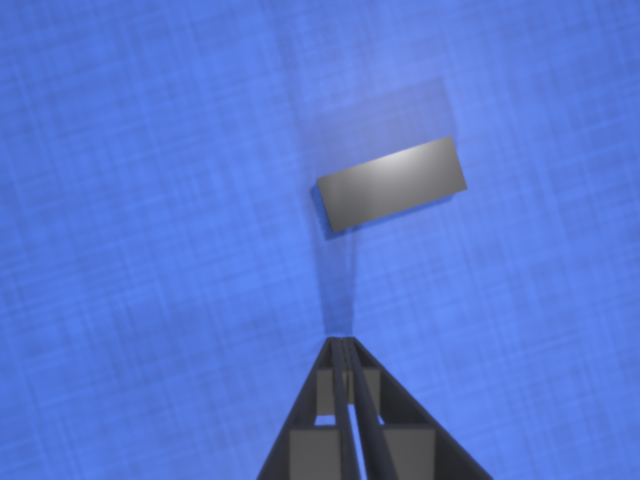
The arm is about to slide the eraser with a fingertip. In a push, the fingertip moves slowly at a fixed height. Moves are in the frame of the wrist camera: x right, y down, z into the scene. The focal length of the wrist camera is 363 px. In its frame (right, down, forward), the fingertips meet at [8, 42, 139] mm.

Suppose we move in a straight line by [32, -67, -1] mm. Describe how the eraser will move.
It slides, and turns counterclockwise by about 20° (seen from above).

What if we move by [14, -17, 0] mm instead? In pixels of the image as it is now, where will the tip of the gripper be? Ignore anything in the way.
[377, 307]

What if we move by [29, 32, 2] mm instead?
[415, 431]

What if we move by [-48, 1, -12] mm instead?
[205, 363]
